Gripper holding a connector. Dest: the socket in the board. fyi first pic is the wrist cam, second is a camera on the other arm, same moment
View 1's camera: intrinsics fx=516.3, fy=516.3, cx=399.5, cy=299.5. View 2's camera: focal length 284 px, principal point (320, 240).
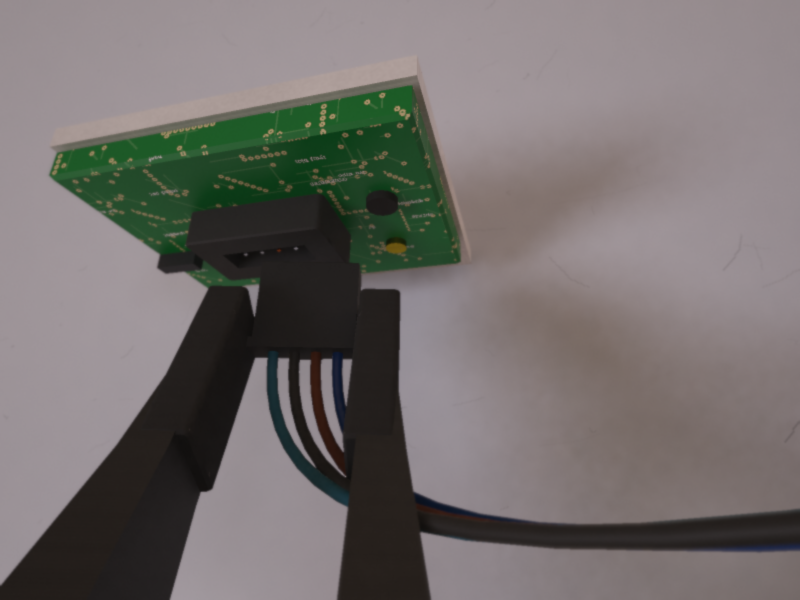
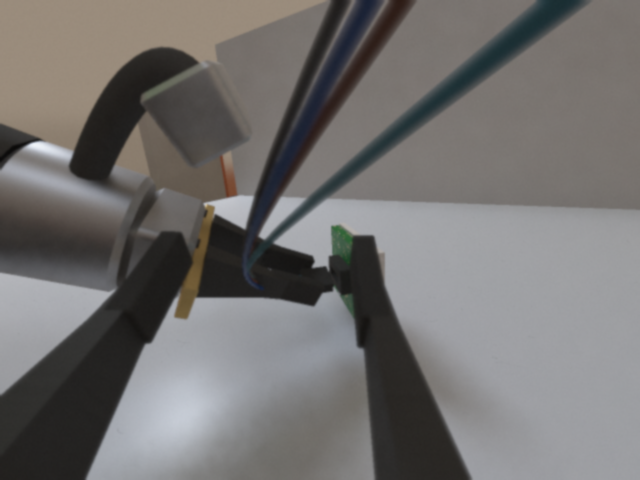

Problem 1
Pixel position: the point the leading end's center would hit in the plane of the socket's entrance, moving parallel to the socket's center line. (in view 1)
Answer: (315, 242)
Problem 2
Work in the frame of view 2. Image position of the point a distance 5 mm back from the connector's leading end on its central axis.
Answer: (322, 279)
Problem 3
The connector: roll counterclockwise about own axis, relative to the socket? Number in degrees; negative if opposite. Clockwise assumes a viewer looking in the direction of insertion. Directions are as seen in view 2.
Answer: -15
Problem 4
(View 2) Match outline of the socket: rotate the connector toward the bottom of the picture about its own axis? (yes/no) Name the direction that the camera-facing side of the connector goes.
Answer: no
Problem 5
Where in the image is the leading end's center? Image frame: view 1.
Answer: (313, 268)
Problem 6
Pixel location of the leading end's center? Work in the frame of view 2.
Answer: (329, 278)
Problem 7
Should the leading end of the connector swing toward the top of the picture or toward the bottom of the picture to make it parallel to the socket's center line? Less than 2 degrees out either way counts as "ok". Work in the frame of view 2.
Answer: ok
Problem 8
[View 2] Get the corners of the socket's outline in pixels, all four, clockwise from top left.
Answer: (330, 265), (337, 275), (338, 284), (330, 273)
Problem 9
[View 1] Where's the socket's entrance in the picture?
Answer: (269, 257)
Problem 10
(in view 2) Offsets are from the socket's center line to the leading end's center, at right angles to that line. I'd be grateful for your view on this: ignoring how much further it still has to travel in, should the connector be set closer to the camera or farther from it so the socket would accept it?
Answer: farther
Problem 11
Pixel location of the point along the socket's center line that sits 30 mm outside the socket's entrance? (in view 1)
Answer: (253, 387)
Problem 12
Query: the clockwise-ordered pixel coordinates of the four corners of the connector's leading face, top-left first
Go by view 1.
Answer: (262, 260), (359, 262), (361, 276), (270, 275)
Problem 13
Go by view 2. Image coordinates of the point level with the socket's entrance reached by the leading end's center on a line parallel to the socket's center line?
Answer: (338, 276)
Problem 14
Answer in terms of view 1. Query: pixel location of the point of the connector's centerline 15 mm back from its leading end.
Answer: (307, 336)
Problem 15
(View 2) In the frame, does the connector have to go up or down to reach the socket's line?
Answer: It has to go up in the frame.
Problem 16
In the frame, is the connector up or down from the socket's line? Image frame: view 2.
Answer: It's down from the line in the frame.
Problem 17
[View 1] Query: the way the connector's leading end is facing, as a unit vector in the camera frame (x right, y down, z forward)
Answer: [0.02, -0.91, 0.41]
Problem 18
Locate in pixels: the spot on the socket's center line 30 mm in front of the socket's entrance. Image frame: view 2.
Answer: (293, 280)
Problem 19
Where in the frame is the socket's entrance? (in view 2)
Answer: (334, 274)
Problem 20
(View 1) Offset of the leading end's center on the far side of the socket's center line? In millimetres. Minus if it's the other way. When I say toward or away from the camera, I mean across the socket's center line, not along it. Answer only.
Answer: -9.6
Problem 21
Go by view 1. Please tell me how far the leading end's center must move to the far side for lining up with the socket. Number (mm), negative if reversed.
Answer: 9.6
